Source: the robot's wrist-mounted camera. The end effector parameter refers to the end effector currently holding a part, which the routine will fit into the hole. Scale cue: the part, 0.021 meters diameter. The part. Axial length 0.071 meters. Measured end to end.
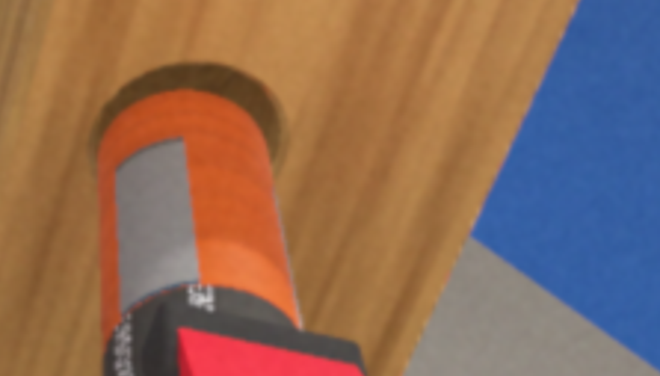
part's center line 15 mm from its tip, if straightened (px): x=200, y=238
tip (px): x=182, y=161
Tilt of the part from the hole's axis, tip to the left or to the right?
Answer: right
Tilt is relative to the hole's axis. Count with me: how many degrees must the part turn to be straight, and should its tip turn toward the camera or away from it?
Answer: 3 degrees, toward the camera.
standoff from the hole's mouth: 3 mm
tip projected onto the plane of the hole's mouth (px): x=178, y=144
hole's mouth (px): x=188, y=146
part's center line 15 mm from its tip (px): x=190, y=235
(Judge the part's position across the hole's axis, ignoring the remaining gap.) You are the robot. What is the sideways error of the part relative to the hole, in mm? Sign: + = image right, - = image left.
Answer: -1 mm
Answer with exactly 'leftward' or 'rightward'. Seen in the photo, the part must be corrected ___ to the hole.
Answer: rightward
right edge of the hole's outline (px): x=280, y=124
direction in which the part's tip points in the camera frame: [0.03, -0.47, 0.88]
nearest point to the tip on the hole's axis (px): x=192, y=162
